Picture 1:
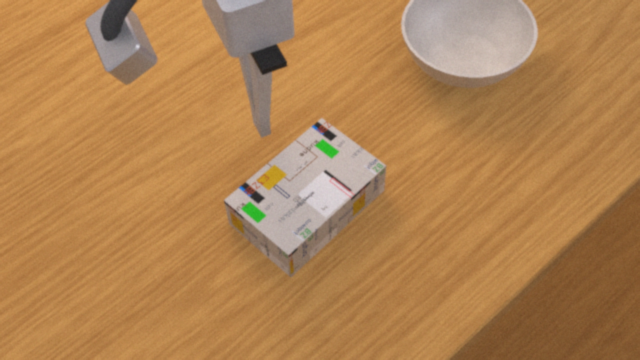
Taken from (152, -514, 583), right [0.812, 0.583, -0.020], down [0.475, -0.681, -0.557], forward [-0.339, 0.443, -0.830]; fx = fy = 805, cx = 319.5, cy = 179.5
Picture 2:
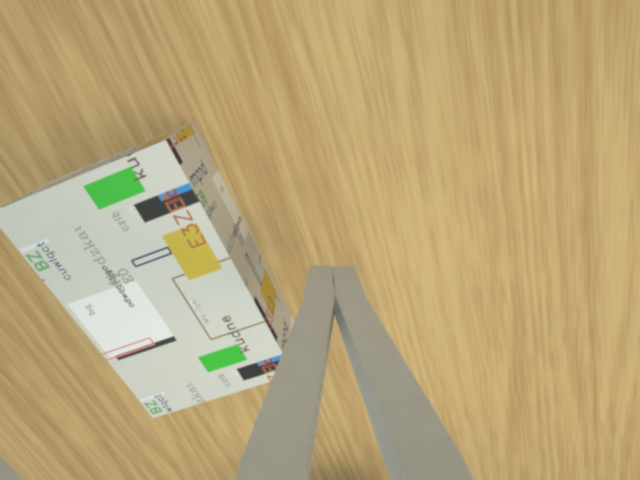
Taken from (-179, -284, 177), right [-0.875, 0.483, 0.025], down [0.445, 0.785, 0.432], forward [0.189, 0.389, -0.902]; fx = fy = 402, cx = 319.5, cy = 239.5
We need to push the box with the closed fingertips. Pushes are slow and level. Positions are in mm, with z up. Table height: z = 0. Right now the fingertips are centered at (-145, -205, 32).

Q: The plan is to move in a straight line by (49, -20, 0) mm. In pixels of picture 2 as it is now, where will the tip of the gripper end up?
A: (206, 289)

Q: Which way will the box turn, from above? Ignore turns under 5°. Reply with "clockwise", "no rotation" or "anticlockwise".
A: no rotation

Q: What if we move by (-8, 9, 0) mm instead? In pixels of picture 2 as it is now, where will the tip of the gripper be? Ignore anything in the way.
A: (359, 283)

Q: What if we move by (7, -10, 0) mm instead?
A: (305, 264)
